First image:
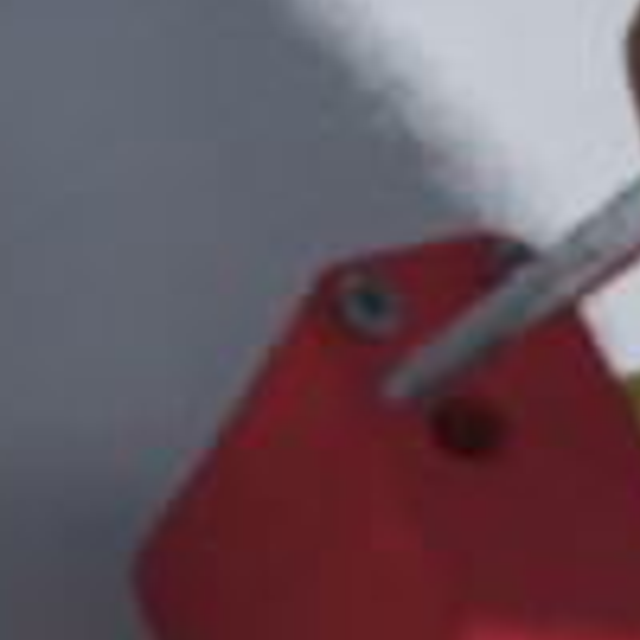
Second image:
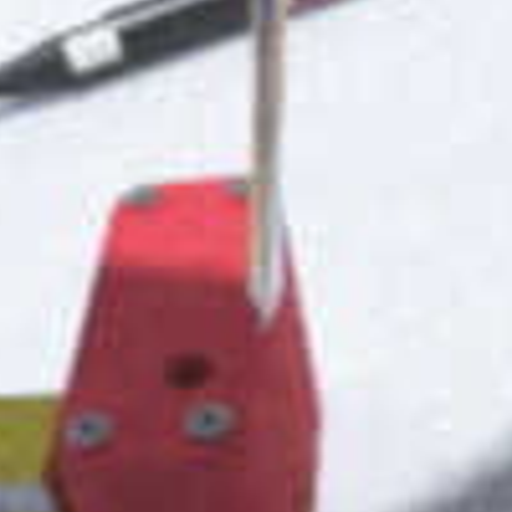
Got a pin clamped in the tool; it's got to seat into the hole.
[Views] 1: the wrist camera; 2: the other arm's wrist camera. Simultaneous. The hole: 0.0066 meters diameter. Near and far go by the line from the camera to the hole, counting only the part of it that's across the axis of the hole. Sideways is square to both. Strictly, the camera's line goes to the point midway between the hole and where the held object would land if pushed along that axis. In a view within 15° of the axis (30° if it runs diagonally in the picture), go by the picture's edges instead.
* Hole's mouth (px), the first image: (465, 421)
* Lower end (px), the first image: (385, 407)
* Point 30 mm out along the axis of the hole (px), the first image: (628, 204)
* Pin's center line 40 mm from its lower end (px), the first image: (602, 247)
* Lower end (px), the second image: (263, 329)
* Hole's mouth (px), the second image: (188, 370)
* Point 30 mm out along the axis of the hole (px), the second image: (141, 191)
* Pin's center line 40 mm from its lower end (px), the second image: (269, 35)
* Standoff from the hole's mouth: 6 mm
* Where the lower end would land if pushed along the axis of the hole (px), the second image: (270, 364)
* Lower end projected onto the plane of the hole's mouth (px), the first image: (355, 447)
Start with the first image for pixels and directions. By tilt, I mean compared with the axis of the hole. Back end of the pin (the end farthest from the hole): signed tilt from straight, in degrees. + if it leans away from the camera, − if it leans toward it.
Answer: -16°
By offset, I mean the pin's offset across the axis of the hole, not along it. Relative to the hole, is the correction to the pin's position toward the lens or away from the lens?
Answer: Away from the lens
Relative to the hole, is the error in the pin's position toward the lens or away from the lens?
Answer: Toward the lens
